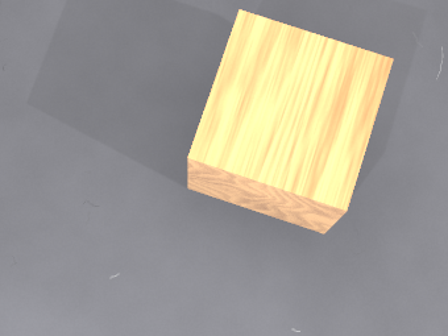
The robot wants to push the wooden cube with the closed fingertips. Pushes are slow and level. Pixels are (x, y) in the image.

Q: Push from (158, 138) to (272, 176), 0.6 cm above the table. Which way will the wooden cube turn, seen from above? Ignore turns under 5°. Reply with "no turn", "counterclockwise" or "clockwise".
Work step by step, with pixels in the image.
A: In the image, it goes mostly right.
The center of mass is at (284, 127). Projected to the push's height, it's at (278, 141).
The push's line passes below the center of mass.
Pushing right, below the center of mass, turns it counterclockwise.
Answer: counterclockwise
